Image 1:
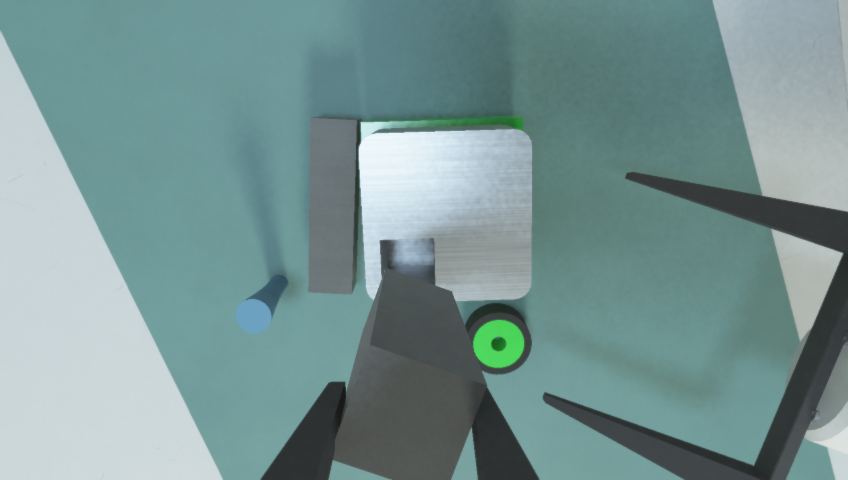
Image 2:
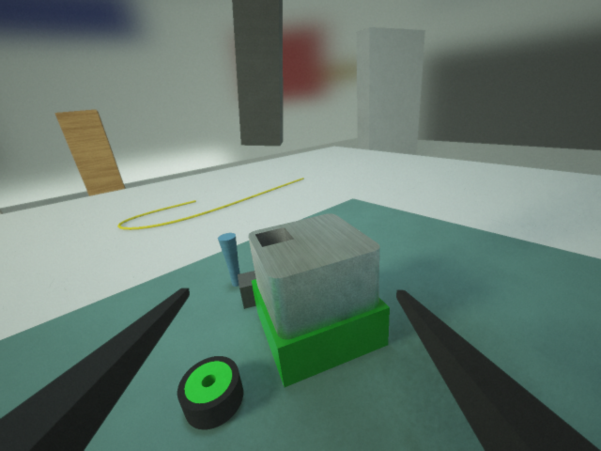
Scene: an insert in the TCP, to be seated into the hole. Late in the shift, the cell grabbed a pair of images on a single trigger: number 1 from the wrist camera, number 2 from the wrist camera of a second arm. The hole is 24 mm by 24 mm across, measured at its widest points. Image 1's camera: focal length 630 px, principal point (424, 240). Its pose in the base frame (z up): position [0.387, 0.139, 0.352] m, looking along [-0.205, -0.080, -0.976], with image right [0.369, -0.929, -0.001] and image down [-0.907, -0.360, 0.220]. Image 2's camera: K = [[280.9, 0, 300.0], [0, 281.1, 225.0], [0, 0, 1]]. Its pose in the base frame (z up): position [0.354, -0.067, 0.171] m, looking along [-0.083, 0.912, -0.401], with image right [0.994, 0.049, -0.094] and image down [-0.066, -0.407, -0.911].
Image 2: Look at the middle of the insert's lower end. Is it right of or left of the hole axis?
Right

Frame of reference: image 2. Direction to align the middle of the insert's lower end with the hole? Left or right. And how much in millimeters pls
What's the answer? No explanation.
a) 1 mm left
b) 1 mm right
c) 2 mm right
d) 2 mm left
d

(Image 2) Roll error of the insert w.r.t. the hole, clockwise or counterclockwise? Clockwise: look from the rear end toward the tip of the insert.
Clockwise

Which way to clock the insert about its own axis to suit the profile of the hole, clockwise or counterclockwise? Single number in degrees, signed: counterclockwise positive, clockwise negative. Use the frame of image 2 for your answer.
22

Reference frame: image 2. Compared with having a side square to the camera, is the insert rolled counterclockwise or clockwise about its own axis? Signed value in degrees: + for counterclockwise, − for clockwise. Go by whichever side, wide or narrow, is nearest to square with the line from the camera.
-8

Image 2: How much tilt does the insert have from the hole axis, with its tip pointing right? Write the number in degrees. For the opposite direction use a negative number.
-7

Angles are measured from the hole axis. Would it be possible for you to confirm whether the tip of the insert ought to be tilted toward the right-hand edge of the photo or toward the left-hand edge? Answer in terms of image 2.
It ought to be tilted toward the right-hand edge.

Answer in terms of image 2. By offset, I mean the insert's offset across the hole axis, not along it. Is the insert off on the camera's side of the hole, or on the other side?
the camera's side

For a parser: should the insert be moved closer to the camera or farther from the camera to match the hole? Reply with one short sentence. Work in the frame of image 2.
It should be moved farther from the camera.

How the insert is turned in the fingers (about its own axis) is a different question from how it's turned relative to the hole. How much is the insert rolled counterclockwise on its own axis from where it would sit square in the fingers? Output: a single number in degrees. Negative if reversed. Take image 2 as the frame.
-19
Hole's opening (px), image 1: (407, 265)
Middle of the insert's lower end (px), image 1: (406, 312)
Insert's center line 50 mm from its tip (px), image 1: (407, 355)
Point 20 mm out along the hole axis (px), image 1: (406, 277)
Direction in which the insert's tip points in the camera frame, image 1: [-0.03, -0.11, 0.99]
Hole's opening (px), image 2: (273, 236)
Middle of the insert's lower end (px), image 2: (263, 143)
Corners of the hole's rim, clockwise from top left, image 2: (254, 234), (284, 227), (294, 239), (262, 247)
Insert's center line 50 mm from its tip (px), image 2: (260, 53)
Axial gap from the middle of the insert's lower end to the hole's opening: 67 mm
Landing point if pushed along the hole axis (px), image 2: (276, 236)
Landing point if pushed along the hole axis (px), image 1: (411, 261)

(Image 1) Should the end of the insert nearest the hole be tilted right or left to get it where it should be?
right

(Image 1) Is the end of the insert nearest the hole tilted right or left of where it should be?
left
